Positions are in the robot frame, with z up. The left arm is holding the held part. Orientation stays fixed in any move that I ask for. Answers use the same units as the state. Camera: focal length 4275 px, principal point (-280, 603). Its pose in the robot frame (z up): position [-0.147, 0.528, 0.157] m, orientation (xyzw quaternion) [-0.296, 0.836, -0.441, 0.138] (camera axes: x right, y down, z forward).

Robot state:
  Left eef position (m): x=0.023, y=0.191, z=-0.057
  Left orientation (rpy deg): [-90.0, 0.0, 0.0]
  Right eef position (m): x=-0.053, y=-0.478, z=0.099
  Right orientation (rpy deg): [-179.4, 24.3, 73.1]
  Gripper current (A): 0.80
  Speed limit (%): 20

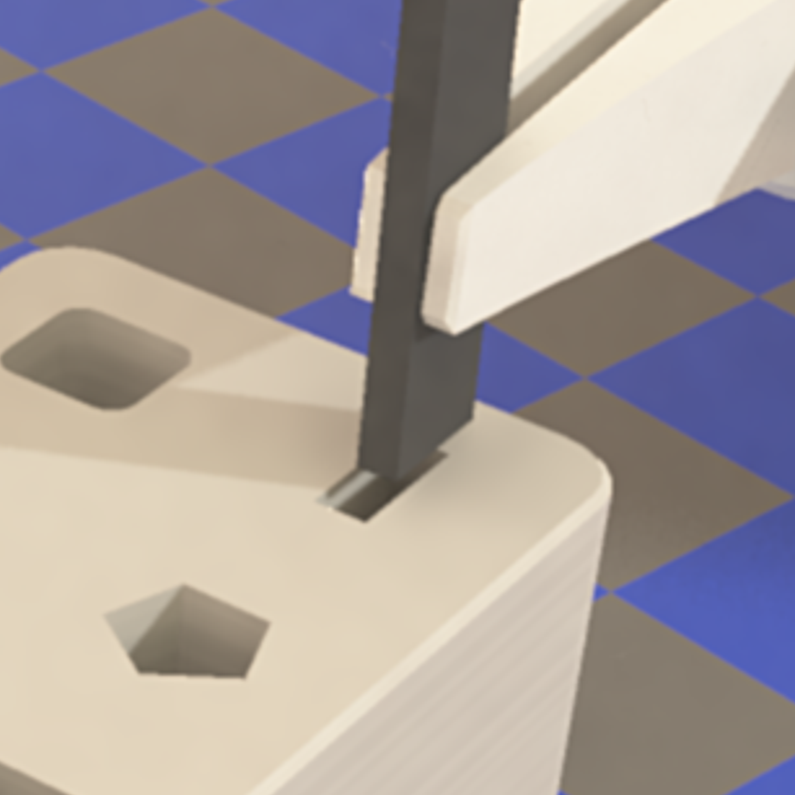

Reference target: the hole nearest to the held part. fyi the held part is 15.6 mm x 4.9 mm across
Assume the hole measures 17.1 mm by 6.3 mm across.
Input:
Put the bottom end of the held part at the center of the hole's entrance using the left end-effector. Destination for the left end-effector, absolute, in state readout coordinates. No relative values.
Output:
x=0.024, y=0.196, z=-0.058
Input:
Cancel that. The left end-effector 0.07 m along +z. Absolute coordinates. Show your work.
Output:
Now at x=0.023, y=0.191, z=-0.057
Move by x=0.000, y=0.000, z=0.070
x: 0.023 + 0.000 = 0.023
y: 0.191 + 0.000 = 0.191
z: -0.057 + 0.070 = 0.013
=> x=0.023, y=0.191, z=0.013
